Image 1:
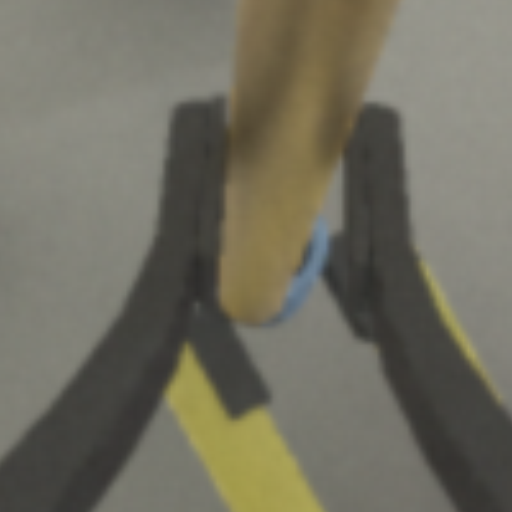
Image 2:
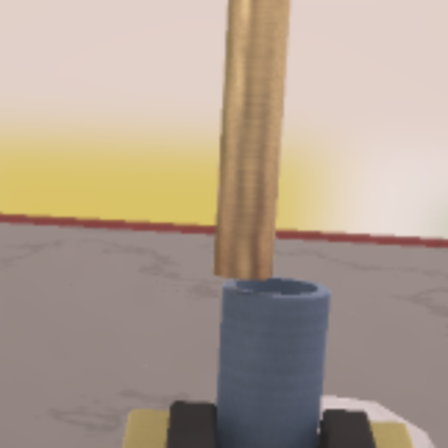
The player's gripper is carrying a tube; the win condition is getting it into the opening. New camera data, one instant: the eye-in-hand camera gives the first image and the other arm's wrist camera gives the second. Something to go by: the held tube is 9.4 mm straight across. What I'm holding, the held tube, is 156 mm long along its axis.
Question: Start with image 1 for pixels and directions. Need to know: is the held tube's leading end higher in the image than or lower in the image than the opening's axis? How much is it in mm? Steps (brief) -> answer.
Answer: Tip at [251, 292], opening at [266, 239]
Gap along the axis ≈ 2.7 mm
Pushed straight in, it lands at [251, 295]
Its miss has a component of 55.5 px toward the bottom of the picture
Scale that way ≈ 6.73 px/mm
Offset = 55.5 / 6.73 = 8.2 mm
Final answer: lower, 8.2 mm

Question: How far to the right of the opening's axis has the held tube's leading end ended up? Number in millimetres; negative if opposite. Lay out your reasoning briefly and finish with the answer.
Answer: Tip at [251, 292], opening at [266, 239]
Gap along the axis ≈ 2.7 mm
Pushed straight in, it lands at [251, 295]
Its miss has a component of 15.4 px to the left
Scale that way ≈ 6.89 px/mm
Offset = 15.4 / 6.89 = 2.2 mm
Final answer: -2.2
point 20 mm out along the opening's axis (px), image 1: [273, 212]
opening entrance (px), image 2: [276, 286]
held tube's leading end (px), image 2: [242, 274]
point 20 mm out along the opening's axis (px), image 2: [285, 164]
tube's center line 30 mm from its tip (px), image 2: [254, 79]
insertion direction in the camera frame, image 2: [-0.05, 0.97, 0.25]
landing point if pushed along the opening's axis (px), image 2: [241, 291]

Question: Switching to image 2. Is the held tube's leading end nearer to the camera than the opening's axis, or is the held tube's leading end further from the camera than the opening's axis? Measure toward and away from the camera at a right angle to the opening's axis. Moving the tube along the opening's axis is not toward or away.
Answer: nearer

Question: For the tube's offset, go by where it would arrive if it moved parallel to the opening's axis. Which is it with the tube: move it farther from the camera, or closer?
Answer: Move it farther from the camera, 6.4 mm.
